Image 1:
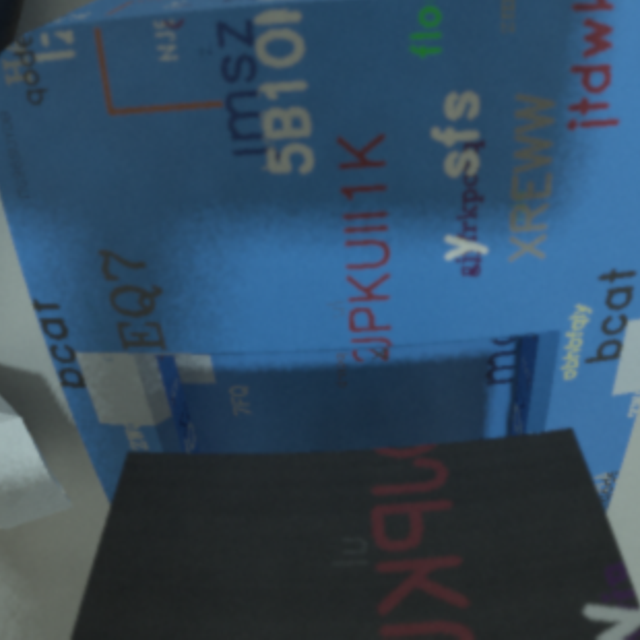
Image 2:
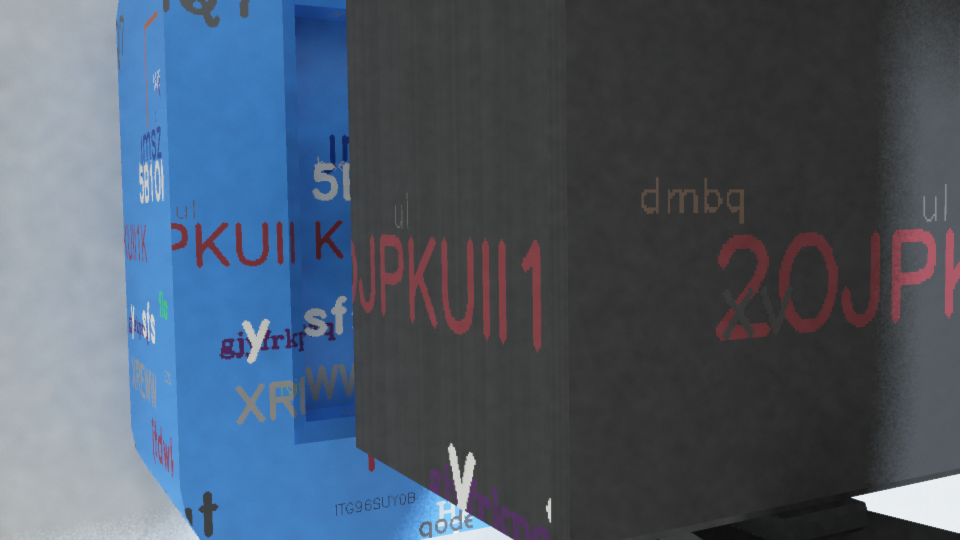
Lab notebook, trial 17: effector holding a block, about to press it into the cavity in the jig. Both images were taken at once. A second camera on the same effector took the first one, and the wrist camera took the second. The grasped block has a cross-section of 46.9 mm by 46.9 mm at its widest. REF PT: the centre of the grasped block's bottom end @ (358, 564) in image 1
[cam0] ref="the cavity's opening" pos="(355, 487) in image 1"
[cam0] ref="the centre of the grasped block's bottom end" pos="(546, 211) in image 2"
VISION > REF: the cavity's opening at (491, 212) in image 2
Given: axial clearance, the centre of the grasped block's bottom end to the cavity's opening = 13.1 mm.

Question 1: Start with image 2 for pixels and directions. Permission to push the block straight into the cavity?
Yes. It's lined up and straight, so slide it straight in.

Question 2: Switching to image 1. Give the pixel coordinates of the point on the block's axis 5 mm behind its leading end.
(359, 596)

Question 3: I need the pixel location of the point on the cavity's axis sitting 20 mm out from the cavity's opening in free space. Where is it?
(359, 608)

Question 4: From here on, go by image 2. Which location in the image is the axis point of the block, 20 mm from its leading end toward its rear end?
(660, 209)

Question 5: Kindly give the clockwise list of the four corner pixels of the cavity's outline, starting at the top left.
(299, 0), (644, 32), (647, 384), (311, 425)

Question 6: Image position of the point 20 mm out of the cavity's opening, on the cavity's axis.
(582, 210)

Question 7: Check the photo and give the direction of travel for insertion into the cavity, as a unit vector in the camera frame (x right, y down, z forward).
[-0.47, -0.04, 0.88]

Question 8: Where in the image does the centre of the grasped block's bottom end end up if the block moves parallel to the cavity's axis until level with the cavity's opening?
(490, 212)

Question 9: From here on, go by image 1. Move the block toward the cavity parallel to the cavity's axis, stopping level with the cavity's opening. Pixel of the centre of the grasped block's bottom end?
(356, 488)
